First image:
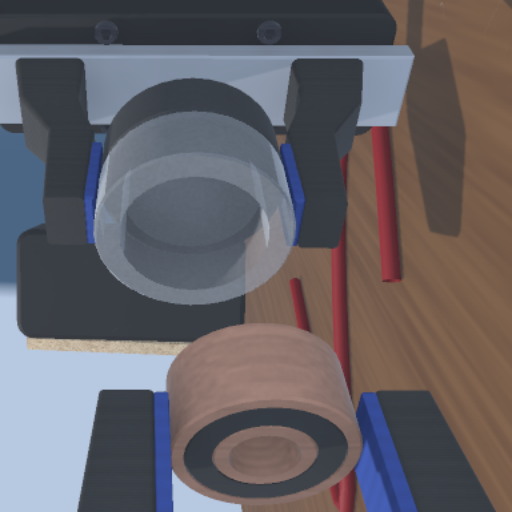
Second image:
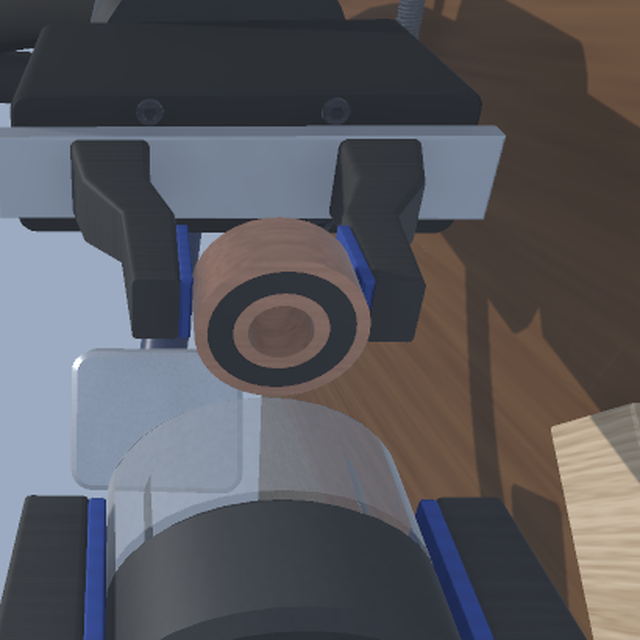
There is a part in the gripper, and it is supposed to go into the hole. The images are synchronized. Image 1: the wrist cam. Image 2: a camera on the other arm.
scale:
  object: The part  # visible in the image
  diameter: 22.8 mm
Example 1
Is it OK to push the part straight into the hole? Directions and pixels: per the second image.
No. Shift the part 8 mm to the left and 2 mm further from the camera. Then slide it straight in.
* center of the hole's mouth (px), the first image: (193, 237)
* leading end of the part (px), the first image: (252, 381)
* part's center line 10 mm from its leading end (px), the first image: (264, 450)
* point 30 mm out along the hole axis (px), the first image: (202, 400)
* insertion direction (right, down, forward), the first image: [0.04, -0.61, 0.79]
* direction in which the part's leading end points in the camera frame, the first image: [0.01, -0.61, 0.79]
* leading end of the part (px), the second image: (281, 332)
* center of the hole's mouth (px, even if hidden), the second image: (249, 499)
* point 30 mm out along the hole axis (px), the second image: (220, 328)
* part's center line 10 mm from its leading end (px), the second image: (271, 288)
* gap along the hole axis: 24 mm
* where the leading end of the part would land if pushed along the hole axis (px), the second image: (320, 474)
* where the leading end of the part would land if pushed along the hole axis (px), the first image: (237, 256)

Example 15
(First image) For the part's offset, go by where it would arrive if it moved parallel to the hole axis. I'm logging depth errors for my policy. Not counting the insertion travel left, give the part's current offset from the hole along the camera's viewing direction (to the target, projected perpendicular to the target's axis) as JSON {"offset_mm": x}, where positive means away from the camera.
{"offset_mm": 5}

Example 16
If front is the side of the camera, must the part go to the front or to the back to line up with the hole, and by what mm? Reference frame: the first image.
To the front, 5 mm.
